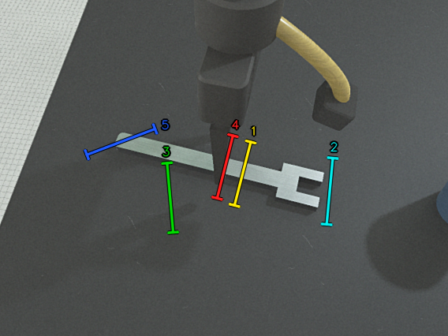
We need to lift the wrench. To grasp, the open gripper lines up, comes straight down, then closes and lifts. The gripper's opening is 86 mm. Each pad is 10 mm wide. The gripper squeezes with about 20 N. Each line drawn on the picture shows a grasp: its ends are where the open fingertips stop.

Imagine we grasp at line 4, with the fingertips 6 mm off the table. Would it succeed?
Yes
